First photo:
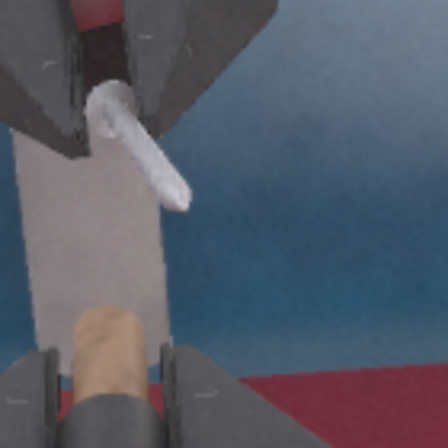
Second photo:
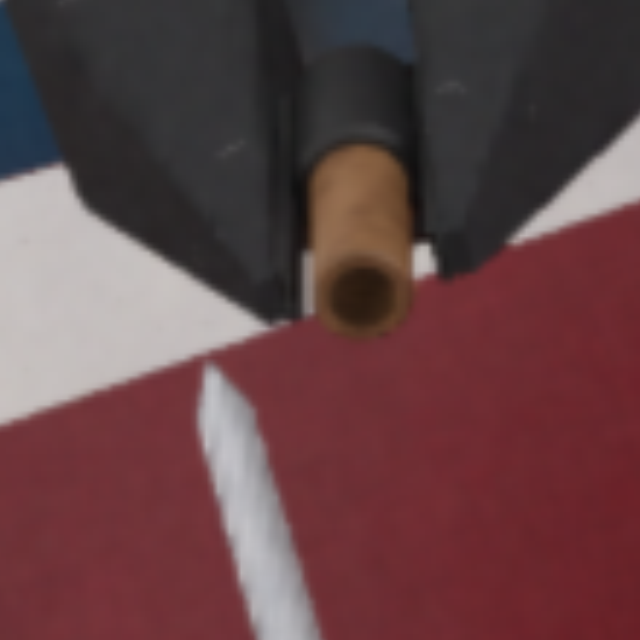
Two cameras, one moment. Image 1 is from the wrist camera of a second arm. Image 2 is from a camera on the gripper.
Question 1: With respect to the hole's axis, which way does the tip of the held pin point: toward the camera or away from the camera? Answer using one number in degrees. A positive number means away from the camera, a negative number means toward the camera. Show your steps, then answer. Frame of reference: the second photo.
If it were straight, the held pin would be seen about 31° from end-on
It's seen about 38° from end-on
Its tail end leans 38 - 31 = 7° away from the camera, so its tip points toward the camera
Answer: -7
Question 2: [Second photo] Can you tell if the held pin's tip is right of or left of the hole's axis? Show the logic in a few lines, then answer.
Tip at [210, 366], hole at [362, 297]
Gap along the axis ≈ 15.5 mm
Pushed straight in, it lands at [216, 257]
Its miss has a component of 146.3 px left
Scale that way ≈ 13.39 px/mm
Offset = 146.3 / 13.39 = 10.9 mm
Answer: left
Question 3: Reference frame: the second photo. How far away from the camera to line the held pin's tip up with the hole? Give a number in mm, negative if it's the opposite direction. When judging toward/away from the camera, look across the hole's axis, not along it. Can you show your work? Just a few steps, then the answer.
The second photo: tip at [210, 366], hole at [362, 297]
The first photo: tip at [186, 210], hole at [108, 333]
Let g be the gap along the axis, d the offset away from the second photo's camera, and s the offset to the right in the second photo
s ≈ -10.9 mm
In the second photo it looks 4.1 mm out along the axis: 0.49 g + 0.87 d + 0.05 s = 4.1
In the first photo it looks 14.0 mm out along the axis: 0.56 g - 0.79 d - 0.23 s = 14.0
Solving: g = 15.6 mm, d = -3.5 mm
Answer: +3.5
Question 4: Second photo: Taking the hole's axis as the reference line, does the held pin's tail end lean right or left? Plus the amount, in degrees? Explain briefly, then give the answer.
Tip at [210, 366]
20 mm back along its center line: [264, 556]
If it were straight, that would be at [200, 532]
The difference has a component of 63.6 px right
At about 15.84 px/mm, that's 63.6 / 15.84 = 4.0 mm
Its tail end leans asin(4.0 / 20) = 12° that way, so its tip points left
Answer: right, 12°
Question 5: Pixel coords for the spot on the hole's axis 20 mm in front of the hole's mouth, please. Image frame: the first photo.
[105, 242]
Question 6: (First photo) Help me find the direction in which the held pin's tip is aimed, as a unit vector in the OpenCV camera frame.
[0.09, 0.39, -0.92]
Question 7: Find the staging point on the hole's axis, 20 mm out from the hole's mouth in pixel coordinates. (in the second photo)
[368, 443]
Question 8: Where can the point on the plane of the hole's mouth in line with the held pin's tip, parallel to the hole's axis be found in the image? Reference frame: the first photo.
[196, 281]
